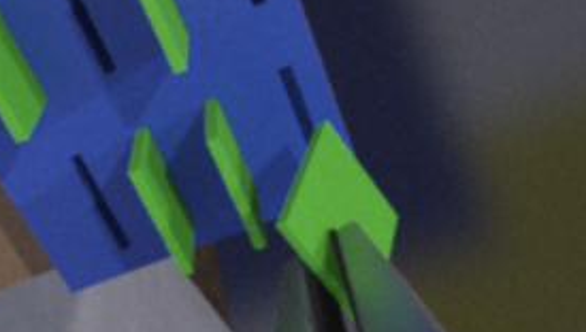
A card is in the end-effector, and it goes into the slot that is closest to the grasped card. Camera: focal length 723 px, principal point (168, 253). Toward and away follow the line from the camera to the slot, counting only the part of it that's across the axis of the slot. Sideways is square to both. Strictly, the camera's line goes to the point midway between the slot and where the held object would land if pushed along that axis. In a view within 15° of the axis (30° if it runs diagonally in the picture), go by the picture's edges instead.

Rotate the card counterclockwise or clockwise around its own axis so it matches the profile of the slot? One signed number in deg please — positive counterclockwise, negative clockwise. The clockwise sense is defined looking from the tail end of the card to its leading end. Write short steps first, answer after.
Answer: Across its leading end, its midline runs from (321, 121) to (392, 217)
Matched to the slot, that would run from (338, 115) to (376, 222)
So it's rolled about 16° counterclockwise
Answer: -16

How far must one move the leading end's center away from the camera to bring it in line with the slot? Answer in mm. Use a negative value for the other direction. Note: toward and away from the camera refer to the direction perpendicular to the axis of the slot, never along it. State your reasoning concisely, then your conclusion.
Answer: Leading end at (358, 171), slot at (305, 123)
Gap along the axis ≈ 11.1 mm
Pushed straight in, it lands at (347, 146)
Its miss has a component of 37.3 px farther from the camera
Scale that way ≈ 4.57 px/mm
Offset = 37.3 / 4.57 = 8.2 mm
Answer: -8.2

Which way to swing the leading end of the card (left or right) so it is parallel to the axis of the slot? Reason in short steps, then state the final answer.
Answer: Leading end at (358, 171)
30 mm back along its center line: (328, 271)
If it were straight, that would be at (394, 257)
The difference has a component of 67.3 px left
At about 6.64 px/mm, that's 67.3 / 6.64 = 10.1 mm
Its tail end leans asin(10.1 / 30) = 20° that way, so its leading end points right
Answer: Left

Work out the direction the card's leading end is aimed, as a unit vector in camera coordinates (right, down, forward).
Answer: [0.34, -0.61, 0.71]
